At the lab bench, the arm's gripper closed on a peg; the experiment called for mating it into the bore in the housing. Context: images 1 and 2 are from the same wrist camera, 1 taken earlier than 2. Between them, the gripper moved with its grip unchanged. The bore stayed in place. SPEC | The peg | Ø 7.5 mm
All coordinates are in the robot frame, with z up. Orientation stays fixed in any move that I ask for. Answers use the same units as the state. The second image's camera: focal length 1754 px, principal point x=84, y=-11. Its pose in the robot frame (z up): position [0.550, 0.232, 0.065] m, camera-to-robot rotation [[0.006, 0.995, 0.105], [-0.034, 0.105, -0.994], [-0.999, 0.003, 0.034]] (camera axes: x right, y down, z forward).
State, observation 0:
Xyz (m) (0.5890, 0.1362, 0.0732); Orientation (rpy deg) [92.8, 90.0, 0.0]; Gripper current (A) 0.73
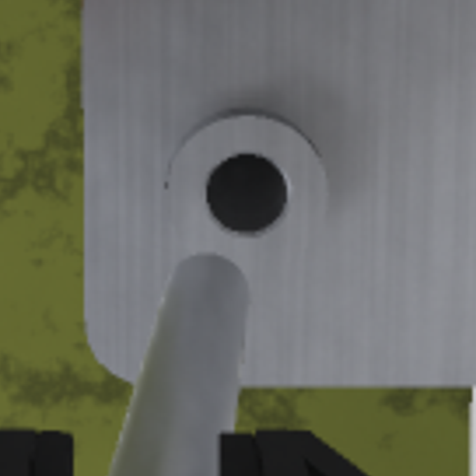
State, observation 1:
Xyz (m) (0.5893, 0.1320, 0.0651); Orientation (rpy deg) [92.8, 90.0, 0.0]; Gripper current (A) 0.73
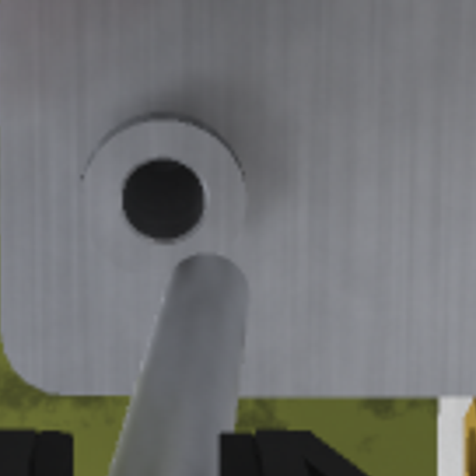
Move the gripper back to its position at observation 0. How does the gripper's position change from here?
(-0.0003, 0.0042, 0.0081)
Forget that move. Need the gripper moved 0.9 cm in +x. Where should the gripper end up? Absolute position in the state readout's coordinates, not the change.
(0.5983, 0.1320, 0.0651)
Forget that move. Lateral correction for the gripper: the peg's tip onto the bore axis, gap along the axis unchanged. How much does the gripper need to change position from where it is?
(-0.0049, 0.0003, 0.0037)
